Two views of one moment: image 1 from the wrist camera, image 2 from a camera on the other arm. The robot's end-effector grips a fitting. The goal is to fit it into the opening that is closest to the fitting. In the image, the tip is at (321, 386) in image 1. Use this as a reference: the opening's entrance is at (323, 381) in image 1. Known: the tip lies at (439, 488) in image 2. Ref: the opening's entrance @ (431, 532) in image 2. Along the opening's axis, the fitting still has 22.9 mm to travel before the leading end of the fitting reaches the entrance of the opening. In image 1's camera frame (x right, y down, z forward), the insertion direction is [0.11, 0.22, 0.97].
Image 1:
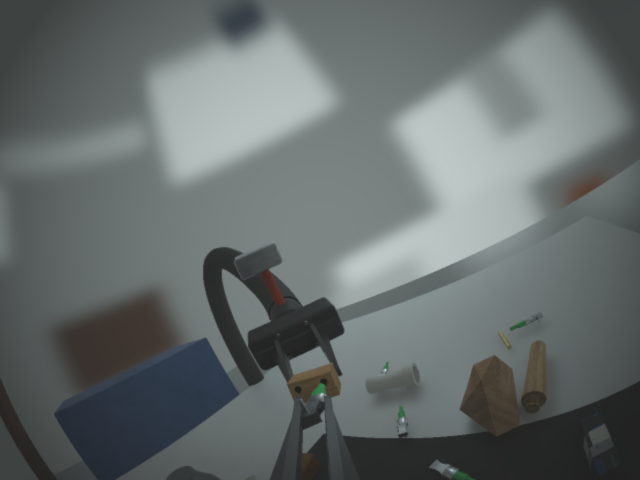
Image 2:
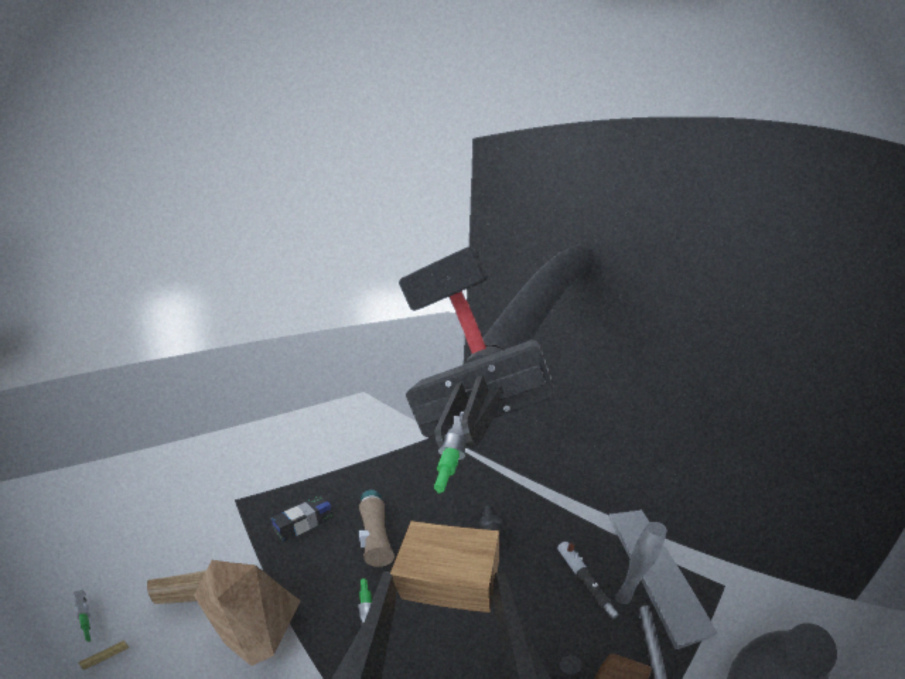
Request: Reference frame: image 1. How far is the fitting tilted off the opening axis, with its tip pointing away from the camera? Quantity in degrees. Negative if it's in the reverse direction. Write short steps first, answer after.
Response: Tip at (321, 386)
50 mm back along its center line: (310, 419)
If it were straight, that would be at (310, 418)
The difference has a component of 1.0 px away from the camera
At about 1.71 px/mm, that's 1.0 / 1.71 = 0.6 mm
Its back end leans asin(0.6 / 50) = 1° that way, so its tip points toward the camera
So: -1
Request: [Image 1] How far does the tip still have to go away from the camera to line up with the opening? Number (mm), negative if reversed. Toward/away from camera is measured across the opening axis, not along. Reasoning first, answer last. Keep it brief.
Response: Image 1: tip at (321, 386), opening at (323, 381)
Image 2: tip at (439, 488), opening at (431, 532)
Let g be the gap along the axis, d the offset away from image 1's camera, and s the offset to the right in image 1
s ≈ -0.4 mm
In image 1 it looks 4.0 mm out along the axis: 0.32 g + 0.95 d = 4.0
In image 2 it looks 20.4 mm out along the axis: 0.83 g - 0.31 d - 0.45 s = 20.4
Solving: g = 23.0 mm, d = -3.5 mm
So: +3.5
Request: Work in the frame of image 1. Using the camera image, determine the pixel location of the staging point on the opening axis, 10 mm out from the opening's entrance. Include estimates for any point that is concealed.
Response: (322, 385)
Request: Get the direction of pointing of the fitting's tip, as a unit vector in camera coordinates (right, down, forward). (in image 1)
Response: [0.12, 0.21, 0.97]
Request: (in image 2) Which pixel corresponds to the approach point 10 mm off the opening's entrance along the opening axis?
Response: (437, 514)
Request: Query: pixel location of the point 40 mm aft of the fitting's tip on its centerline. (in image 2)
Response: (458, 435)
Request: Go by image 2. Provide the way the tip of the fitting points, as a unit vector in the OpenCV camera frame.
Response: [-0.22, 0.40, -0.89]
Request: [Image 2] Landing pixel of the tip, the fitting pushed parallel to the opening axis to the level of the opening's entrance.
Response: (425, 527)
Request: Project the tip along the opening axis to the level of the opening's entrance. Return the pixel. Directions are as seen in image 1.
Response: (324, 377)
